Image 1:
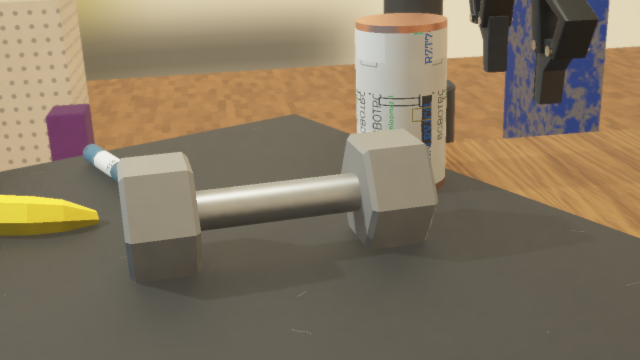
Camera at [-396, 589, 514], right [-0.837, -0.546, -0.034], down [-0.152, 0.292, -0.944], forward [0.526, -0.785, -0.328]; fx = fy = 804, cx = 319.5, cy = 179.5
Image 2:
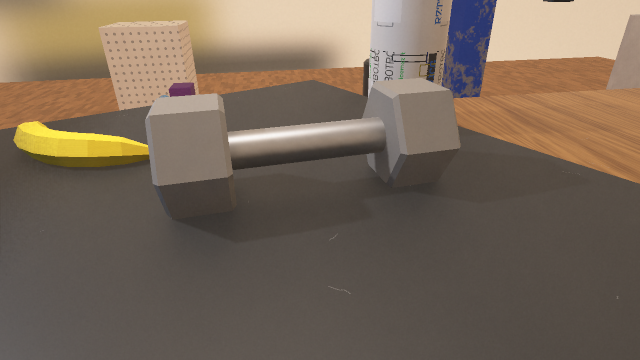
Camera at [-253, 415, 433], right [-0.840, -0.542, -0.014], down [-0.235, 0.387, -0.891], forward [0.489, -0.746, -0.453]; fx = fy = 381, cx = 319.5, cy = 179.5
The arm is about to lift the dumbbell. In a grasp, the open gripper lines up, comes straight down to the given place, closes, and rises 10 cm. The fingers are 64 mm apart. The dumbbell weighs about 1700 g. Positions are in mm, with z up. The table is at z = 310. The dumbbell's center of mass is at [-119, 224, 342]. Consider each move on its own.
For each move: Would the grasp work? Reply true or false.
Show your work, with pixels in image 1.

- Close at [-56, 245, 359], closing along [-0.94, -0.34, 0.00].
Open fingertips: [125, 168] and [221, 172]
Their height above the table: 49 mm
Way in: clear.
The fingers overlap it by 5 mm from their tips.
They meet a corner or a slope.
That's too steep for friction to hold.
Answer: false

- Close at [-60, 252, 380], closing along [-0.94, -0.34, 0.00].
Open fingertips: [118, 140] and [216, 143]
Their height above the table: 70 mm
Way in: clear.
Between the pads: nothing. They close 5 mm short of it.
Answer: false
